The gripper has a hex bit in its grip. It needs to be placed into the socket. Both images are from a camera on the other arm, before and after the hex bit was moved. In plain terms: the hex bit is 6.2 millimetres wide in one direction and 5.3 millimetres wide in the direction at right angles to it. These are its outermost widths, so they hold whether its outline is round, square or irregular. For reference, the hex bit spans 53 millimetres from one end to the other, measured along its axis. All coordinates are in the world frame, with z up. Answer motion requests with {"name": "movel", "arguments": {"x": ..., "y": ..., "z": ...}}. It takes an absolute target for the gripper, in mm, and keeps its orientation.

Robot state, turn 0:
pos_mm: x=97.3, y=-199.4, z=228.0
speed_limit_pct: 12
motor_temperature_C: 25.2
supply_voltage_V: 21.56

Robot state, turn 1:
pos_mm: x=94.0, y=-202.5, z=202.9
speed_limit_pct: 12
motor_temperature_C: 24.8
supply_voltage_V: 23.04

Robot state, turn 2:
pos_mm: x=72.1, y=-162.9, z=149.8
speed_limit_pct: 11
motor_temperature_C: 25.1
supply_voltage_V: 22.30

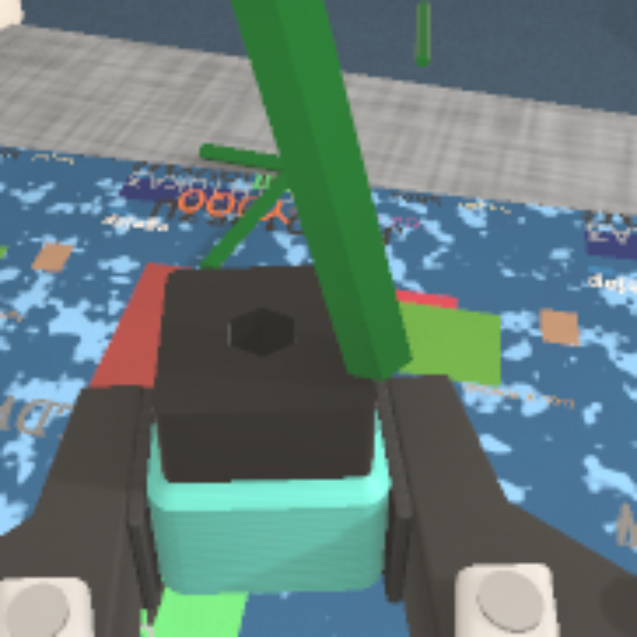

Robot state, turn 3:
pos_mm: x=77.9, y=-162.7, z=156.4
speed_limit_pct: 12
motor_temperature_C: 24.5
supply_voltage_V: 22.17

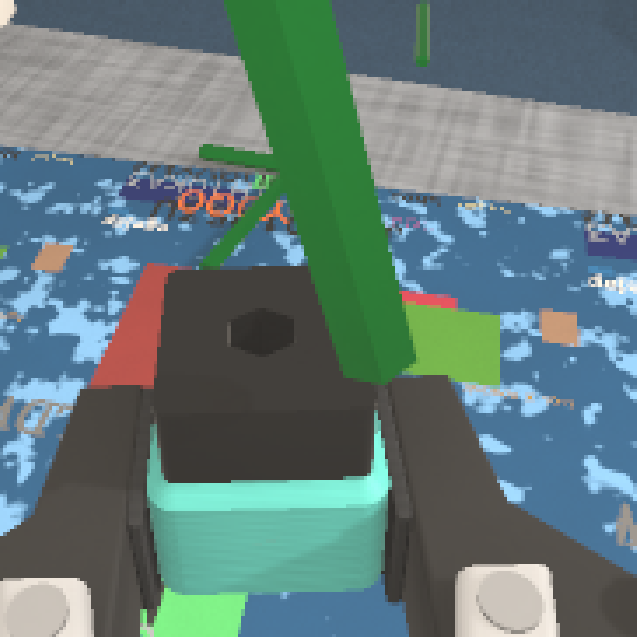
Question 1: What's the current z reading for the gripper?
156.4 mm
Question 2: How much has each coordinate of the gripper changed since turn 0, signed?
x=-19.4, y=36.7, z=-71.6
